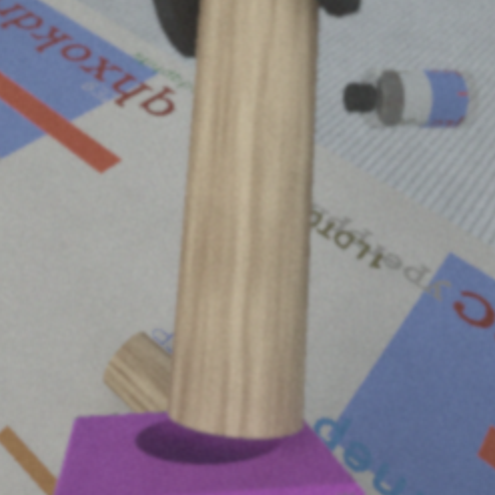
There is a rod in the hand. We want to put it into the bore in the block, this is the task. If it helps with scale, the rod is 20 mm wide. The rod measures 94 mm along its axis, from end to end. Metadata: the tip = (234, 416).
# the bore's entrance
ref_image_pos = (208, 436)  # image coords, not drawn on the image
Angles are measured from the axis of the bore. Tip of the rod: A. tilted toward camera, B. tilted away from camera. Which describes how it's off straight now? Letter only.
A
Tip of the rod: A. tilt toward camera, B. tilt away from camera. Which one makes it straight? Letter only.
B
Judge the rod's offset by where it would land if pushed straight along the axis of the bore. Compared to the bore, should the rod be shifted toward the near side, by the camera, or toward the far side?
Toward the near side, 2.7 mm.
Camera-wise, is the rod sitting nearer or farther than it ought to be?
farther
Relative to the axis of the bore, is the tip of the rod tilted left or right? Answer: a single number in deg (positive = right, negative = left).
-6
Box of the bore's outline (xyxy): [135, 414, 282, 464]
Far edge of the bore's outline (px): (209, 414)
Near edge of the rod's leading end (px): (237, 436)
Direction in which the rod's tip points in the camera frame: [-0.08, 0.97, -0.22]
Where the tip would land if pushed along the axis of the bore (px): (235, 430)
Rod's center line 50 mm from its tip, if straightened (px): (225, 80)
